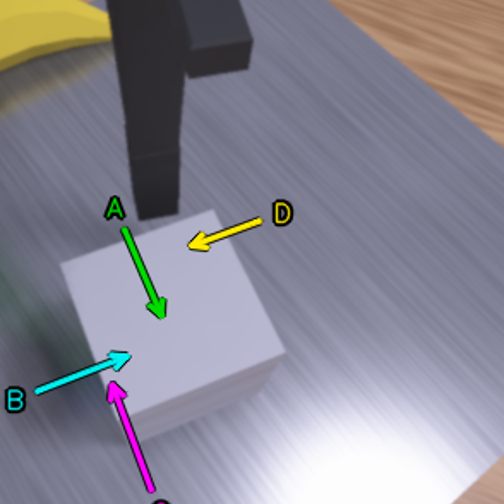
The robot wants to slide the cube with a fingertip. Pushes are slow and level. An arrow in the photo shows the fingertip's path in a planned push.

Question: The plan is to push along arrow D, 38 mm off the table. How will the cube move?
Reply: It slides, and turns counterclockwise by about 15° (seen from above).
